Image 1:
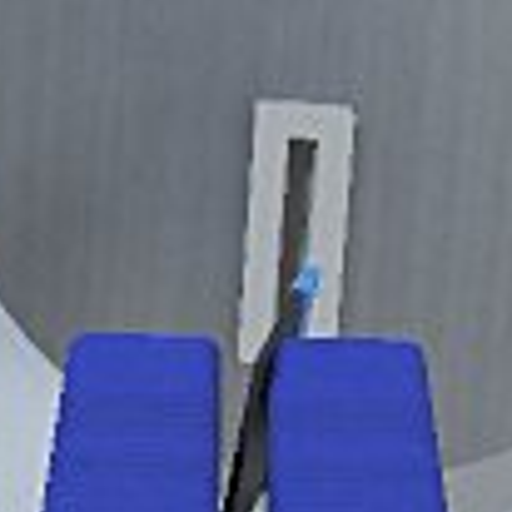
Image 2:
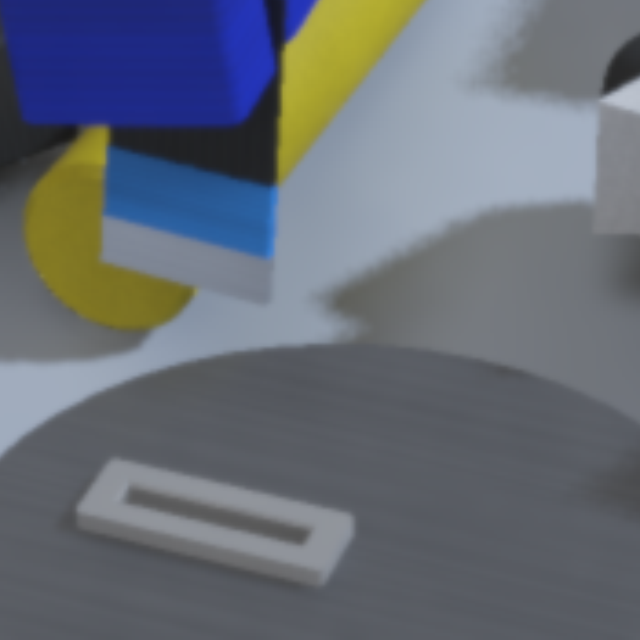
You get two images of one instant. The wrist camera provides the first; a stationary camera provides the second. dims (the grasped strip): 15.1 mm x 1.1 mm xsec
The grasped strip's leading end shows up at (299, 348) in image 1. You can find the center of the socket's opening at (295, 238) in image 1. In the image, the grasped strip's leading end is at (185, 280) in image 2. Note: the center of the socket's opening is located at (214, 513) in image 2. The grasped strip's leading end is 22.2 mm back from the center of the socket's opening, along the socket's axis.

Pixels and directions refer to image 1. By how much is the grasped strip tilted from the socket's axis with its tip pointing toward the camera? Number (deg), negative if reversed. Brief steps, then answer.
Tip at (299, 348)
20 mm back along its center line: (251, 442)
If it were straight, that would be at (306, 446)
The difference has a component of 5.5 px toward the camera
At about 14.95 px/mm, that's 5.5 / 14.95 = 0.4 mm
Its back end leans asin(0.4 / 20) = 1° that way, so its tip points away from the camera
Answer: -1

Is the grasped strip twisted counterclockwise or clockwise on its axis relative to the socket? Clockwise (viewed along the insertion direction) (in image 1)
clockwise

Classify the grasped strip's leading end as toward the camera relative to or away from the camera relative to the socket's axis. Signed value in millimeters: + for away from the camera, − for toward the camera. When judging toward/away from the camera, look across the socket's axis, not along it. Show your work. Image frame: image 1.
Image 1: tip at (299, 348), socket at (295, 238)
Image 2: tip at (185, 280), socket at (214, 513)
Let g be the gap along the axis, d the offset away from image 1's camera, and s the offset to the right in image 1
s ≈ -0.3 mm
In image 1 it looks 8.0 mm out along the axis: 0.26 g + 0.96 d = 8.0
In image 2 it looks 18.2 mm out along the axis: 0.8 g + 0.15 d - 0.59 s = 18.2
Solving: g = 22.1 mm, d = 2.4 mm
Answer: 2.4

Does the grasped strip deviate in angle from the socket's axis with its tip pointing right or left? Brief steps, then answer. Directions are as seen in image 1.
Tip at (299, 348)
20 mm back along its center line: (251, 442)
If it were straight, that would be at (306, 446)
The difference has a component of 54.3 px left
At about 15.82 px/mm, that's 54.3 / 15.82 = 3.4 mm
Its back end leans asin(3.4 / 20) = 10° that way, so its tip points right
Answer: right

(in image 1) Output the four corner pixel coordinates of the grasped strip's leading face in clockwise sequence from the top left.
(313, 248), (329, 252), (286, 446), (271, 442)

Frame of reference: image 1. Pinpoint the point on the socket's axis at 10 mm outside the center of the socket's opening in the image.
(298, 272)

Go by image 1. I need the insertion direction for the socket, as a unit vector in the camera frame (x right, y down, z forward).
[0.11, -0.19, 0.98]

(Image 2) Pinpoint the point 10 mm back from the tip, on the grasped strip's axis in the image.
(191, 164)

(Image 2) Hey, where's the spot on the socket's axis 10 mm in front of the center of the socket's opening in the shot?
(212, 412)

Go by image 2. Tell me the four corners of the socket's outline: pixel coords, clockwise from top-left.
(129, 483), (311, 527), (301, 543), (118, 499)

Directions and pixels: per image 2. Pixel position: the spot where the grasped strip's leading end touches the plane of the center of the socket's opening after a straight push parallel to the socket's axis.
(189, 507)

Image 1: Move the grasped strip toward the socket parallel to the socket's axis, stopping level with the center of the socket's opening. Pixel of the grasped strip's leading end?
(294, 264)
